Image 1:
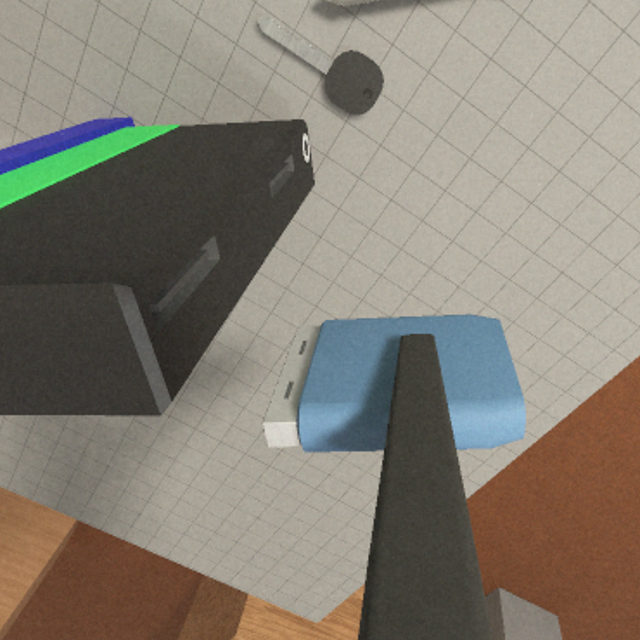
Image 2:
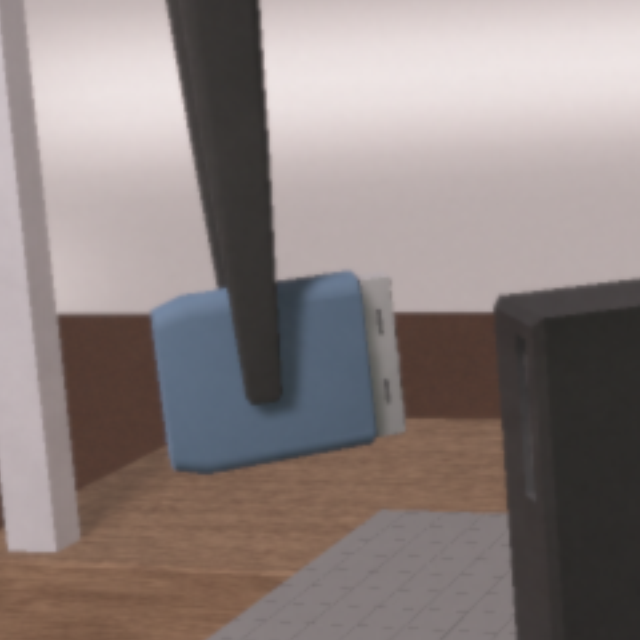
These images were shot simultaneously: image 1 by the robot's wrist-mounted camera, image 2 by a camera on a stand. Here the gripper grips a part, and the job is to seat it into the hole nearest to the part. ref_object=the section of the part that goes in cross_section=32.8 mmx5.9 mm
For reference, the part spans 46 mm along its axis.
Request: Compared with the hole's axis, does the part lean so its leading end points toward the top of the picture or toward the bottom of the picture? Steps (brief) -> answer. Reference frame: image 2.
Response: Leading end at (394, 351)
30 mm back along its center line: (246, 376)
If it were straight, that would be at (245, 371)
The difference has a component of 5.1 px toward the bottom of the picture
At about 5.07 px/mm, that's 5.1 / 5.07 = 1.0 mm
Its back end leans asin(1.0 / 30) = 2° that way, so its leading end points toward the top of the picture
Final answer: up
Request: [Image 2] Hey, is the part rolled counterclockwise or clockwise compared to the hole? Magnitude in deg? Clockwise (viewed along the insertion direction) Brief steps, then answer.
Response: Across its leading end, its midline runs from (386, 273) to (403, 429)
Matched to the hole, that would run from (386, 272) to (403, 429)
So it's rolled about 1° clockwise
Final answer: 1° clockwise
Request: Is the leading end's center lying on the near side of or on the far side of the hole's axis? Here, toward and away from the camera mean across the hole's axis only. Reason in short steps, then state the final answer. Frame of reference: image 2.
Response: Image 2: leading end at (394, 351), hole at (525, 418)
Image 1: leading end at (284, 379), hole at (189, 277)
Let g be the gap along the axis, d the offset away from image 2's camera, and s the offset downward in image 2
s ≈ -17.0 mm
In image 2 it looks 24.4 mm out along the axis: 0.96 g + 0.28 d + 0.01 s = 24.4
In image 1 it looks 21.5 mm across the axis (down is positive): 0.77 d - 0.64 s = 21.5
Solving: g = 21.6 mm, d = 13.8 mm
Final answer: far side
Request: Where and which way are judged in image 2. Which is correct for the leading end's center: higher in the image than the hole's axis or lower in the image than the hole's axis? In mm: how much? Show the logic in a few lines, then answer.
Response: Leading end at (394, 351), hole at (525, 418)
Gap along the axis ≈ 21.6 mm
Pushed straight in, it lands at (496, 338)
Its miss has a component of 83.1 px toward the top of the picture
Scale that way ≈ 4.9 px/mm
Offset = 83.1 / 4.9 = 17.0 mm
Final answer: 17.0 mm higher
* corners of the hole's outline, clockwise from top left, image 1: (214, 234), (220, 258), (158, 332), (148, 303)
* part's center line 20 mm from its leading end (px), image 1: (380, 376)
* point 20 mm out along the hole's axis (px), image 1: (279, 275)
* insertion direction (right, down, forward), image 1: [-0.99, 0.02, 0.10]
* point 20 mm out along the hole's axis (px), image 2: (428, 432)
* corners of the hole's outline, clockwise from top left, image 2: (515, 333), (525, 339), (535, 502), (526, 494)
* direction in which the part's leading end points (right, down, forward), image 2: [0.92, -0.13, 0.38]
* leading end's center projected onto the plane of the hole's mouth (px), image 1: (185, 379)
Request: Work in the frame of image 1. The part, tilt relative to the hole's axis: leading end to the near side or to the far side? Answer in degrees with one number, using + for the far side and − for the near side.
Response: -1
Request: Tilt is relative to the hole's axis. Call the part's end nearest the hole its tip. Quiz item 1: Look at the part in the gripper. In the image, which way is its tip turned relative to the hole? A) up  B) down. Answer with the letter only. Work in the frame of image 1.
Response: B
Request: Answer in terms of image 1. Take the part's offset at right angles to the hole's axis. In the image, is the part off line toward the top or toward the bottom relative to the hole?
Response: Toward the bottom
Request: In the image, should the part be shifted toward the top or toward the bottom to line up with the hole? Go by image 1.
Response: Toward the top
